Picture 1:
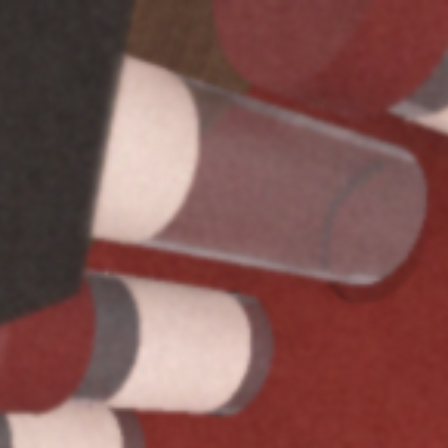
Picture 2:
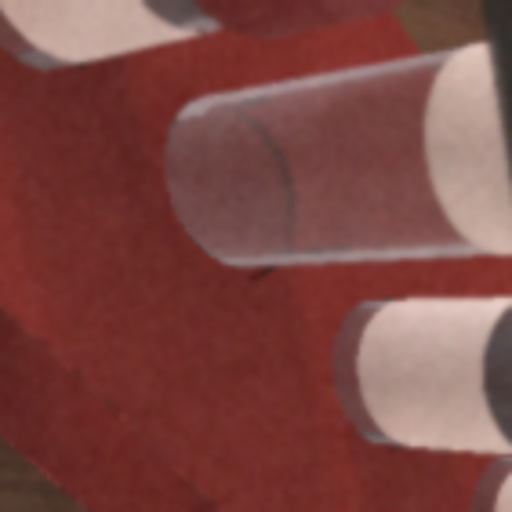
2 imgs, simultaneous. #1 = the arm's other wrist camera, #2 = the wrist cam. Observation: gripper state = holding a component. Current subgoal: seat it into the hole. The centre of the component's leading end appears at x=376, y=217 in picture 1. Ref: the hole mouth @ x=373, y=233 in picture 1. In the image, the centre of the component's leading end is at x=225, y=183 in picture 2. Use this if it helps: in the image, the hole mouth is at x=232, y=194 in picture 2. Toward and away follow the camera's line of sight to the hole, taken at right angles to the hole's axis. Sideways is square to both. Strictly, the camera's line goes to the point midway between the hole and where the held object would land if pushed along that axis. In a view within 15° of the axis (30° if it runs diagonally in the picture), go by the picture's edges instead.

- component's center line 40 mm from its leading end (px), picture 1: x=115, y=151
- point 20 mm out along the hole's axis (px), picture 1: x=258, y=206
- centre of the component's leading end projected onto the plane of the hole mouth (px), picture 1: x=383, y=219
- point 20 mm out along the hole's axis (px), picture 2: x=364, y=180
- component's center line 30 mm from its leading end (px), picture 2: x=436, y=159
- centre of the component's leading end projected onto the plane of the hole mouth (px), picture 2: x=216, y=184
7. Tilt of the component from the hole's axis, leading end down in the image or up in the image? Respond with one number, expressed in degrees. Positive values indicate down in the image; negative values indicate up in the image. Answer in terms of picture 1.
0
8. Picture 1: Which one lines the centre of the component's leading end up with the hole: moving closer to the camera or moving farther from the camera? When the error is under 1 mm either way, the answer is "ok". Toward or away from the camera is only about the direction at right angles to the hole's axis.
ok
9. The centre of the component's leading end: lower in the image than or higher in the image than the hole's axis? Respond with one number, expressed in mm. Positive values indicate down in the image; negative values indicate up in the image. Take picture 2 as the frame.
-0.7
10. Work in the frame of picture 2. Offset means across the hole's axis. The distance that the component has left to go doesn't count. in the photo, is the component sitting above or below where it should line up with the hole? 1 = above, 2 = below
1
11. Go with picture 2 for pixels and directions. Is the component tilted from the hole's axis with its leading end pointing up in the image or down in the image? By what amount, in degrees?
0 degrees
